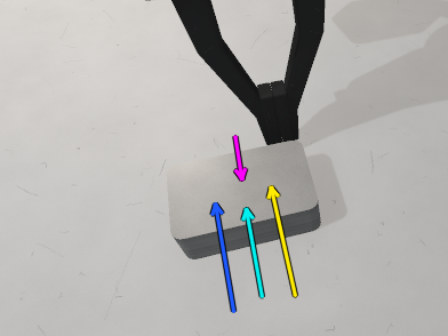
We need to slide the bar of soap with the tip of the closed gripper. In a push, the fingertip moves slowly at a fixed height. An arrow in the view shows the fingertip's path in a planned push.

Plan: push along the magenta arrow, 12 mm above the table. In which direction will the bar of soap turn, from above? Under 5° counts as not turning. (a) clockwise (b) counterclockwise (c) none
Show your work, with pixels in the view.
The push goes from (235, 137) to (241, 179).
In the view, it goes mostly down.
The center of mass is at (245, 198).
The push's line passes through the center of mass.
Pushing down, through the center of mass, slides it with almost no turn.
Answer: c
